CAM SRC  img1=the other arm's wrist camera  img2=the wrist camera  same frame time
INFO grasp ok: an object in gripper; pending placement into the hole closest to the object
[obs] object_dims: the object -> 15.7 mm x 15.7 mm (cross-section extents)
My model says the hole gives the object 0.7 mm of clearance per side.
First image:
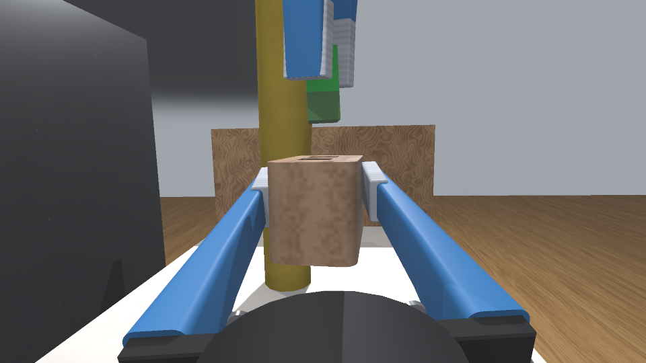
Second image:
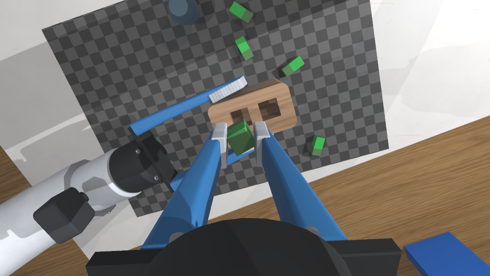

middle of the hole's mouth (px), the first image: [315, 159]
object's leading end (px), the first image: [323, 122]
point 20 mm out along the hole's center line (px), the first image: [315, 120]
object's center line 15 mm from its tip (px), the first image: [322, 92]
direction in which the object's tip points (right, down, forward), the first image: [0.05, 0.99, 0.10]
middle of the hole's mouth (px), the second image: [241, 118]
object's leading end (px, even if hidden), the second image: [240, 130]
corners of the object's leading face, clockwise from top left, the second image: [228, 127], [243, 118], [252, 133], [237, 141]
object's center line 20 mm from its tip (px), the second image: [240, 136]
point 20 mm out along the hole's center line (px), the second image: [241, 124]
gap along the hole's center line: 18.9 mm
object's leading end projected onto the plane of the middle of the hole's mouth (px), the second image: [240, 124]
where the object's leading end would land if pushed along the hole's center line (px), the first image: [324, 159]
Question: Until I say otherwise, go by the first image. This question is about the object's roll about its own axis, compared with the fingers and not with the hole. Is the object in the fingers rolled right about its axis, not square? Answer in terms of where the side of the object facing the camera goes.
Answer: yes
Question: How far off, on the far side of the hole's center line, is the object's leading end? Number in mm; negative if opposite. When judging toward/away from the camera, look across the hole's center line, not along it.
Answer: -3.3
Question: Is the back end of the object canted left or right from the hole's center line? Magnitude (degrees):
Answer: 2° left
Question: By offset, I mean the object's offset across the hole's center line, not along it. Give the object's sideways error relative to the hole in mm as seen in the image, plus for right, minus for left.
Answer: +4.2 mm
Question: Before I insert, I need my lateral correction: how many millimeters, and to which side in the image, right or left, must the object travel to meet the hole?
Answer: 4.2 mm, left
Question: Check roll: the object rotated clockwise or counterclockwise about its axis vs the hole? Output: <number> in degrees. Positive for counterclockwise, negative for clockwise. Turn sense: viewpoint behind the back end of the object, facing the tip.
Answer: +12
